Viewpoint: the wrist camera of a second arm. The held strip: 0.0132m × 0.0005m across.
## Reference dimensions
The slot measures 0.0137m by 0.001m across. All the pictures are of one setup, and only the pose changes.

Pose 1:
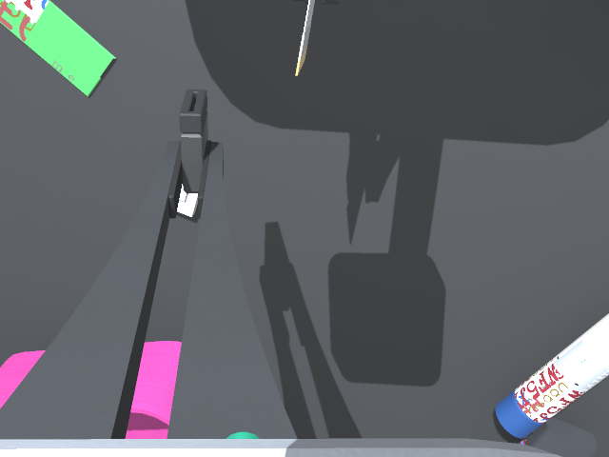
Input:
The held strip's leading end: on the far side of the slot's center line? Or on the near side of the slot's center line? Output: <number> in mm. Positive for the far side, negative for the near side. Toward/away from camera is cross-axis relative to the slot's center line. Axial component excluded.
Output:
-6.1

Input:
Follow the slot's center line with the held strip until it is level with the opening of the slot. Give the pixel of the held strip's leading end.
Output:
(297, 112)

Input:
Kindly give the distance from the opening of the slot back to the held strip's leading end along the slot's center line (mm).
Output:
12.0

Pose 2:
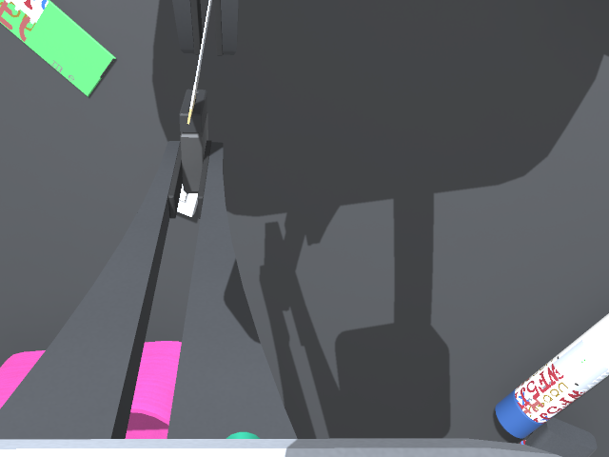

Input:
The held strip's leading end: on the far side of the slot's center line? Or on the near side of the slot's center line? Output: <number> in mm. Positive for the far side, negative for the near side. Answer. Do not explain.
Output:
-9.4

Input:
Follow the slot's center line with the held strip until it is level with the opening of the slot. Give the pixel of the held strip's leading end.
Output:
(190, 114)

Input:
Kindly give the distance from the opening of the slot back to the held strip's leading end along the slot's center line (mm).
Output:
0.2

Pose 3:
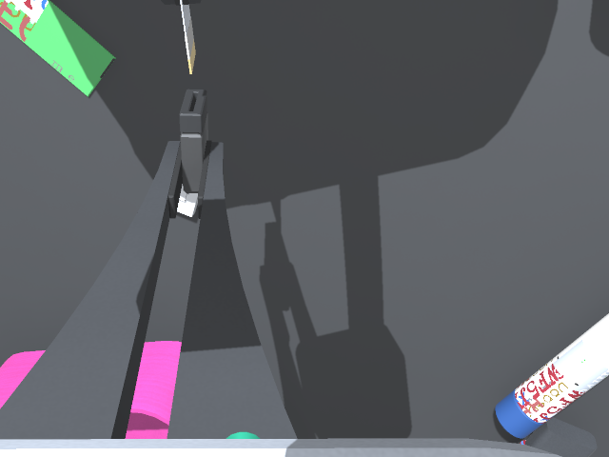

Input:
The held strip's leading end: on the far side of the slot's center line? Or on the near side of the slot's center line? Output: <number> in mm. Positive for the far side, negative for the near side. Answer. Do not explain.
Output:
4.5

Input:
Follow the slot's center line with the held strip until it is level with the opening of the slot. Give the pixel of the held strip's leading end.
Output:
(194, 95)

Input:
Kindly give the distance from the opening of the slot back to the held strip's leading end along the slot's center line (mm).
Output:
8.9

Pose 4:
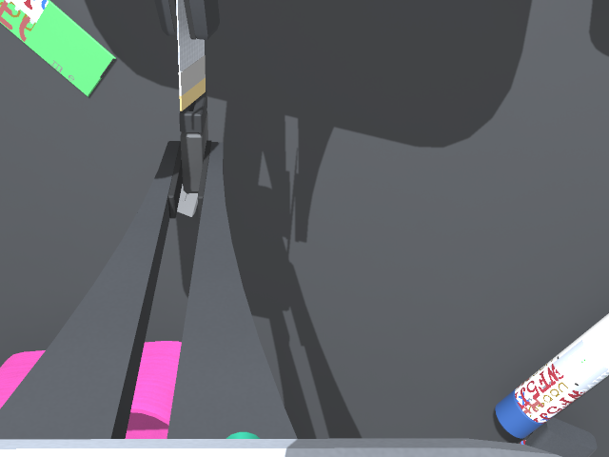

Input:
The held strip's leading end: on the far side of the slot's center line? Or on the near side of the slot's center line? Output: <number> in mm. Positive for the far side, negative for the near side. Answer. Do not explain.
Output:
-8.5

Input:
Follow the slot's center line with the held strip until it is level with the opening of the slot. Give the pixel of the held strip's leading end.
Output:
(193, 113)

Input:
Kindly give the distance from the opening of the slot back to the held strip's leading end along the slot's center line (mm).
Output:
3.4

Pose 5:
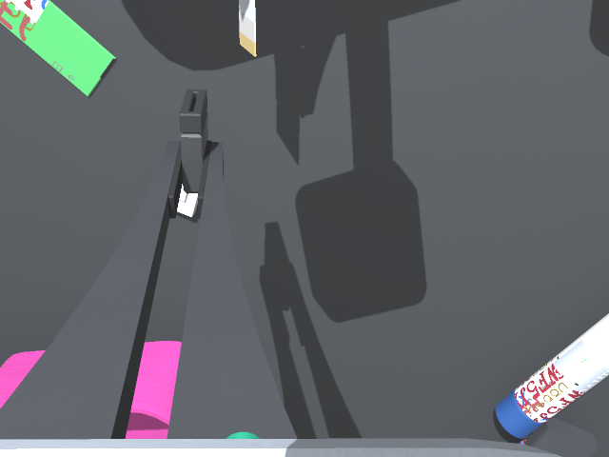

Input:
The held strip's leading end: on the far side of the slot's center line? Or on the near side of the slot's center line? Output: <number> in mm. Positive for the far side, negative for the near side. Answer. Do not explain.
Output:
28.4

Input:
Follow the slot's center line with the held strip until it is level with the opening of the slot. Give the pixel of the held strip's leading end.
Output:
(247, 67)

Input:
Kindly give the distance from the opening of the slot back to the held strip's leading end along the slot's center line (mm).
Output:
5.3

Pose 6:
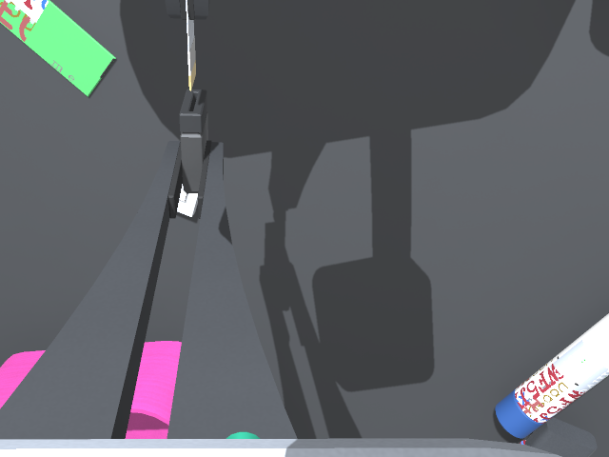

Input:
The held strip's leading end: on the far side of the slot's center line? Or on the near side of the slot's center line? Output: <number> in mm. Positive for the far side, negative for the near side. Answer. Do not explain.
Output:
0.0

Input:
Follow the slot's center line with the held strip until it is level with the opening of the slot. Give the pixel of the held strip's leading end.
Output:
(193, 101)

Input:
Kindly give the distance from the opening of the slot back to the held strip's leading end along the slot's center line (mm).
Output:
5.4

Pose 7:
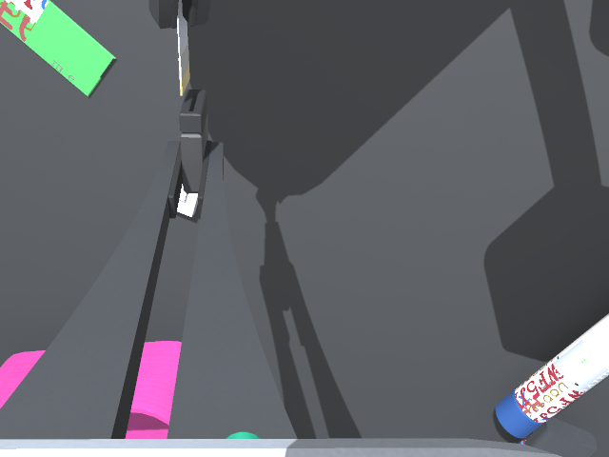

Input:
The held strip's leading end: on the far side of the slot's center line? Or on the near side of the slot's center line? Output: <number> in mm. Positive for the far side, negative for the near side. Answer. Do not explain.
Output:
4.4

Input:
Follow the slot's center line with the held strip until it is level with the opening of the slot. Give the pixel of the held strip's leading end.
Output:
(185, 95)

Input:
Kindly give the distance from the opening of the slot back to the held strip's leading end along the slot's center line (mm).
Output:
2.3

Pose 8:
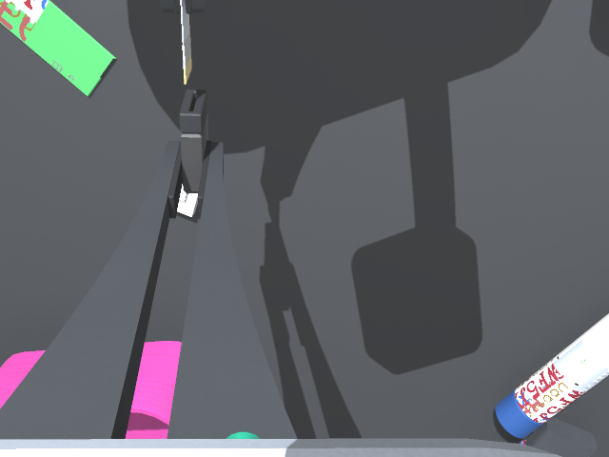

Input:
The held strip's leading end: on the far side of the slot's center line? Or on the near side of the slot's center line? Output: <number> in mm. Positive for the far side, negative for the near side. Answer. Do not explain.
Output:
2.9

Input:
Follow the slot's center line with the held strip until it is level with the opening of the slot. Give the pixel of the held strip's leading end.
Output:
(189, 97)

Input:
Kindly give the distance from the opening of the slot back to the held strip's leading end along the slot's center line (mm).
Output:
6.0
